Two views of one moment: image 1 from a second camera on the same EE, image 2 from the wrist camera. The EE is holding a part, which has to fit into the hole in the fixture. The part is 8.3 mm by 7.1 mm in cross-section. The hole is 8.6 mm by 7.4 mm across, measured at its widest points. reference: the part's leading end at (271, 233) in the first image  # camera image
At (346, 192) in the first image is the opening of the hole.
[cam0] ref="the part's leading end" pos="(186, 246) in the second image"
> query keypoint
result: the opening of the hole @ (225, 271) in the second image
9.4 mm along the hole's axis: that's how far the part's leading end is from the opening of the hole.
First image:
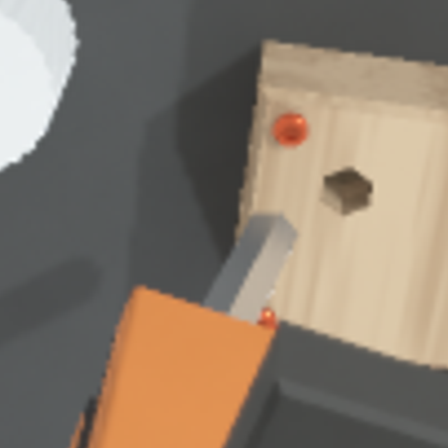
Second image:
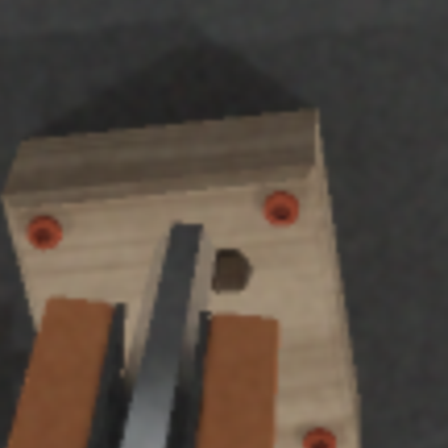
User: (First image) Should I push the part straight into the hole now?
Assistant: Not yet. Tilt the part's back end 11° right and 4° away from the camera, pivoting on its tip. Turn it 13° counterclockwise, as seen from its back end. Move the part 11 mm right and 2 mm towards the camera. Then push it straight in.
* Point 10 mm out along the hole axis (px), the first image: (346, 225)
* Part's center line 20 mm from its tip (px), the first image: (237, 300)
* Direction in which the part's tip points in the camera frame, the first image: [0.17, -0.33, 0.93]
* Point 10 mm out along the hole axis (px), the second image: (221, 310)
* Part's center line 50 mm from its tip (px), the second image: (154, 410)
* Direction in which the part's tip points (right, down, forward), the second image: [-0.03, -0.21, 0.98]
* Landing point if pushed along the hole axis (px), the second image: (191, 211)
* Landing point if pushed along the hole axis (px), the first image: (274, 201)
